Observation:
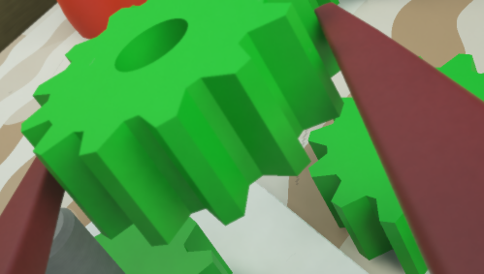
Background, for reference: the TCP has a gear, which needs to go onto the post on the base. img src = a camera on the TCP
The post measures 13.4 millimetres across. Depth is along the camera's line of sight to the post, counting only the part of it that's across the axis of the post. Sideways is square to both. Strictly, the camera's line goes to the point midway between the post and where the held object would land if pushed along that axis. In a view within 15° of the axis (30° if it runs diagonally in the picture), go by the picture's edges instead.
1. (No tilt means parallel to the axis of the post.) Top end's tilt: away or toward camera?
away

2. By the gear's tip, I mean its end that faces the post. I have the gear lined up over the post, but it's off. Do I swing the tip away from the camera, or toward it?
Away from the camera.

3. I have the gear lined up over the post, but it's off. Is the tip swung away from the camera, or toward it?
Toward the camera.

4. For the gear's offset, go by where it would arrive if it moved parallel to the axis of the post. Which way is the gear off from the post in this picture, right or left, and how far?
Right, 35 mm

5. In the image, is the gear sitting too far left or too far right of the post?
Right

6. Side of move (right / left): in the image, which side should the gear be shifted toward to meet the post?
Left
